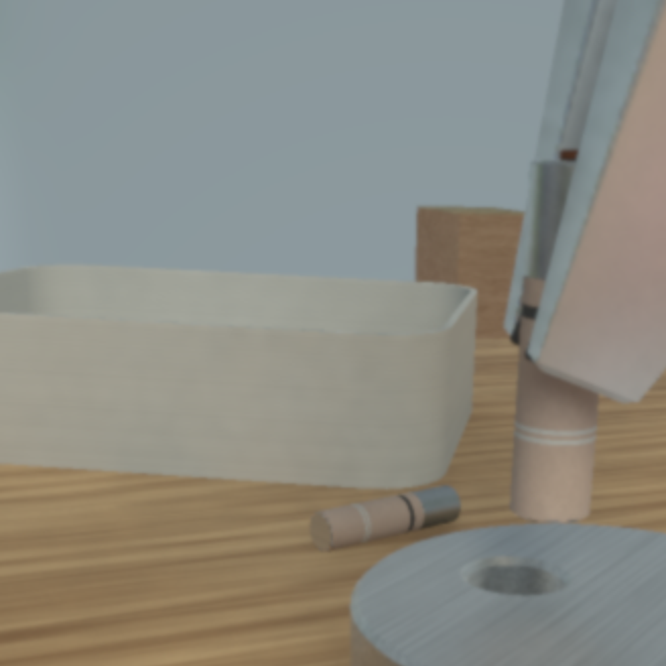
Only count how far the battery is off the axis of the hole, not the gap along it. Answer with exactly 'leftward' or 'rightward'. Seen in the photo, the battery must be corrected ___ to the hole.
leftward
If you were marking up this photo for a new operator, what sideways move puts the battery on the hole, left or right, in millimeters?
Left, 4 mm
